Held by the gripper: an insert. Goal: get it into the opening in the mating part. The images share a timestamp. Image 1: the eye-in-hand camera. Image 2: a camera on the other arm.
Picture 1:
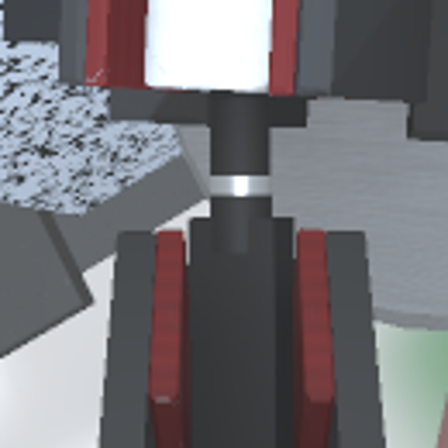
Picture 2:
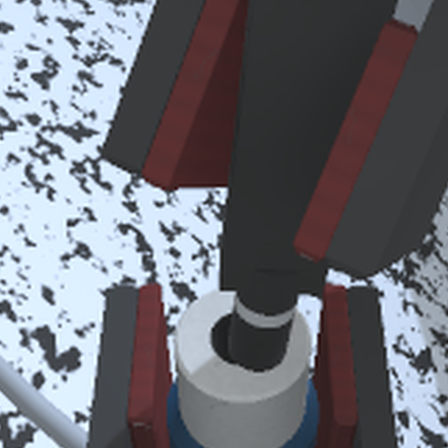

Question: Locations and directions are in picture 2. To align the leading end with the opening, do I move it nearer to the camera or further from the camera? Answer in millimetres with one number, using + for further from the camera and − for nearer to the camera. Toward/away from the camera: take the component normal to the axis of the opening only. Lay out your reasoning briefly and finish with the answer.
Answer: Picture 2: leading end at [256, 348], opening at [242, 337]
Picture 1: leading end at [240, 100], opening at [218, 90]
Let g be the gap along the axis, d the offset away from picture 2's camera, and s the offset to the right in picture 2
s ≈ 1.3 mm
In picture 2 it looks -1.0 mm out along the axis: 0.55 g + 0.83 d - 0.01 s = -1.0
In picture 1 it looks 0.8 mm out along the axis: 1.0 g - 0.02 d - 0.01 s = 0.8
Solving: g = 0.8 mm, d = -1.7 mm
Answer: +1.7
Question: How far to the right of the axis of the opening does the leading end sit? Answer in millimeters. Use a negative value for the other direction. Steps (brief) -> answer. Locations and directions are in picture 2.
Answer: Leading end at [256, 348], opening at [242, 337]
Gap along the axis ≈ 0.7 mm
Pushed straight in, it lands at [256, 352]
Its miss has a component of 14.3 px to the right
Scale that way ≈ 10.77 px/mm
Offset = 14.3 / 10.77 = 1.3 mm
Answer: +1.3
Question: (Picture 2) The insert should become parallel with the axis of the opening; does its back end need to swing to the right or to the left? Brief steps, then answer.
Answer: Leading end at [256, 348]
30 mm back along its center line: [305, 81]
If it were straight, that would be at [262, 94]
The difference has a component of 43.5 px to the right
At about 15.18 px/mm, that's 43.5 / 15.18 = 2.9 mm
Its back end leans asin(2.9 / 30) = 6° that way, so its leading end points to the left
Answer: left
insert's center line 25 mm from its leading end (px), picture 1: [241, 386]
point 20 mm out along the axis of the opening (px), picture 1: [205, 317]
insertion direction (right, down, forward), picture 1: [0.06, -1.00, -0.06]
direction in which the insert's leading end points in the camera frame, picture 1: [0.00, -1.00, 0.03]
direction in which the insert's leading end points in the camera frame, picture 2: [-0.10, 0.69, 0.71]
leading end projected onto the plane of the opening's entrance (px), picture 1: [240, 91]
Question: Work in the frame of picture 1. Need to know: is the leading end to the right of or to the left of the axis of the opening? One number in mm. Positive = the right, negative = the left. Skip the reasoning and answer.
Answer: +2.0
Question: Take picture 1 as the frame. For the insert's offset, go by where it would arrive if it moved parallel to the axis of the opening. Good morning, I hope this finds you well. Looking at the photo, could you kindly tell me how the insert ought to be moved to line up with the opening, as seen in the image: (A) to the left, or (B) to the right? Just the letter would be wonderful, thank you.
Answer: A
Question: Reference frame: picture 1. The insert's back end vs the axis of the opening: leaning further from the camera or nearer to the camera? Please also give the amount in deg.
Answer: nearer, 5 deg
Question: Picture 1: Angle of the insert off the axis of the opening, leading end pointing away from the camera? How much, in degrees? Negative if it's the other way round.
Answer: +5
